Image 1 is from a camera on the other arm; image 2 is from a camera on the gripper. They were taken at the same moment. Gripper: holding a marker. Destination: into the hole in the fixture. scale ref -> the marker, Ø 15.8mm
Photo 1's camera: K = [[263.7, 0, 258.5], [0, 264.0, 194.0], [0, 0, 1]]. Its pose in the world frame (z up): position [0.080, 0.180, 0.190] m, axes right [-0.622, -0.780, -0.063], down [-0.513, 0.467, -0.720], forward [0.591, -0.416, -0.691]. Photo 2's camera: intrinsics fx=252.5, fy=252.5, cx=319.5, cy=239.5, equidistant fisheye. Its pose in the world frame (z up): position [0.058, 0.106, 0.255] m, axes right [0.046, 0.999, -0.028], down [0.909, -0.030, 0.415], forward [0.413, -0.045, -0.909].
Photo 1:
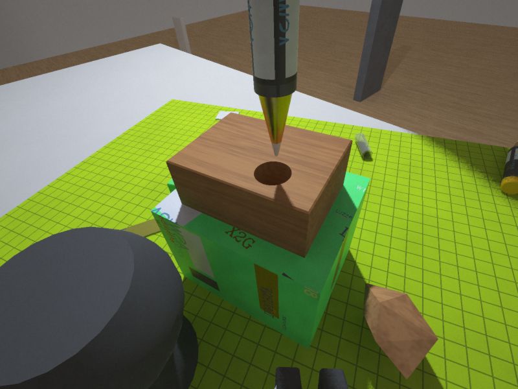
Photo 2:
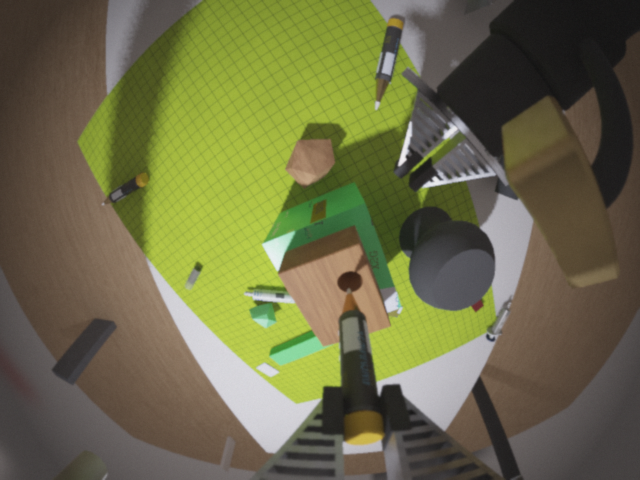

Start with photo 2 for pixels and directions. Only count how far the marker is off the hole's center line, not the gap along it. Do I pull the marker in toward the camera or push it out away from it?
Push it out away from the camera, 1.3 mm.
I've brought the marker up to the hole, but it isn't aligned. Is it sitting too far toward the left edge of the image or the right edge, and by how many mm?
The left edge, 1.5 mm
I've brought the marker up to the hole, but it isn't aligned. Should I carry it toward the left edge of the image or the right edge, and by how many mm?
The right edge, 1.5 mm
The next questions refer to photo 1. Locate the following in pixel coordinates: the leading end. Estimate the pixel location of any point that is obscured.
(276, 155)
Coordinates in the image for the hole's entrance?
(272, 172)
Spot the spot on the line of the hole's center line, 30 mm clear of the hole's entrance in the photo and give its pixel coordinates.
(270, 114)
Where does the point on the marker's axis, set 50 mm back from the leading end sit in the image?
(273, 26)
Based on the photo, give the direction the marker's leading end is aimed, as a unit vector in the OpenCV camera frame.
[0.06, 0.72, 0.69]
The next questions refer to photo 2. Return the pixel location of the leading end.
(348, 289)
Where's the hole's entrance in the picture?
(350, 282)
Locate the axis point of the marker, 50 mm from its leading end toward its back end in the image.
(355, 346)
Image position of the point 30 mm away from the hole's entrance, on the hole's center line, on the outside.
(353, 310)
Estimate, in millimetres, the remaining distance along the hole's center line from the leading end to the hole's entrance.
10.0 mm
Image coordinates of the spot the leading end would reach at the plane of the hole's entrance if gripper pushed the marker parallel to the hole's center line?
(347, 280)
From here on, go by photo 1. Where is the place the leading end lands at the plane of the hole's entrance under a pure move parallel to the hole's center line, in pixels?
(276, 172)
